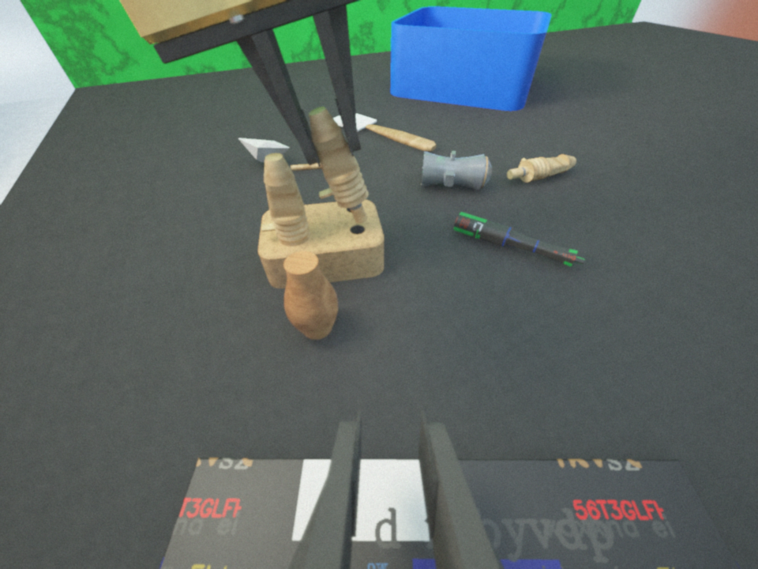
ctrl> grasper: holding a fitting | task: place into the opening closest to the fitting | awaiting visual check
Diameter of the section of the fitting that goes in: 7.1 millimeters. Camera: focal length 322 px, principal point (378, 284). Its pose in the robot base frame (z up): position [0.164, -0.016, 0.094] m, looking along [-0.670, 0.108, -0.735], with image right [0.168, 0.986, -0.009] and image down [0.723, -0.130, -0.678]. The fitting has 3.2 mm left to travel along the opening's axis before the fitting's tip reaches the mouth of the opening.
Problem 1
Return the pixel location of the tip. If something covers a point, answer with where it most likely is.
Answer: (361, 219)
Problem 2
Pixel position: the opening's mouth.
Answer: (357, 229)
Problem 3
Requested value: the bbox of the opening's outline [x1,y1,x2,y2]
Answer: [350, 225, 364, 234]
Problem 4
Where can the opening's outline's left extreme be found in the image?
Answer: (350, 230)
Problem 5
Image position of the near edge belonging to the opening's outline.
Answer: (357, 234)
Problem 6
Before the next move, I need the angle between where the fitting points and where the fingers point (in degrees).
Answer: 7
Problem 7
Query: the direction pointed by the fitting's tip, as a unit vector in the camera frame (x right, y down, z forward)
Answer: [0.28, 0.64, 0.72]
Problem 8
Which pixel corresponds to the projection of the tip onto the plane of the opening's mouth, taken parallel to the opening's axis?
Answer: (361, 224)
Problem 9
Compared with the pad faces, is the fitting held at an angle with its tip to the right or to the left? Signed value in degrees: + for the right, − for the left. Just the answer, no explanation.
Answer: 4
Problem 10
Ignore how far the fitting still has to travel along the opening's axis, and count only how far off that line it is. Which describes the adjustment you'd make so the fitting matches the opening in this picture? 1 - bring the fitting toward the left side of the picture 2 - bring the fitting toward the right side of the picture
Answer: 1
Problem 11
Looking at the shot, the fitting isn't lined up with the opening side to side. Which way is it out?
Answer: Right
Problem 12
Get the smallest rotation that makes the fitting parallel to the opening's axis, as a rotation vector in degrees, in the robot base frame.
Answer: [-16, 2, 0]
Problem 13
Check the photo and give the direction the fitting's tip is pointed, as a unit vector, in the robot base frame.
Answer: [0.03, 0.27, -0.96]
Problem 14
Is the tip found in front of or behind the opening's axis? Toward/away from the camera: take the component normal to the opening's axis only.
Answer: Behind
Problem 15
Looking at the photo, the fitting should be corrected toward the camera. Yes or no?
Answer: Yes
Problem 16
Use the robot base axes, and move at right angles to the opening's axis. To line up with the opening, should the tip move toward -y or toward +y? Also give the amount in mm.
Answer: 3 mm -y
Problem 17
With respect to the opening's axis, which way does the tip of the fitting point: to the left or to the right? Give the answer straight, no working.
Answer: Right
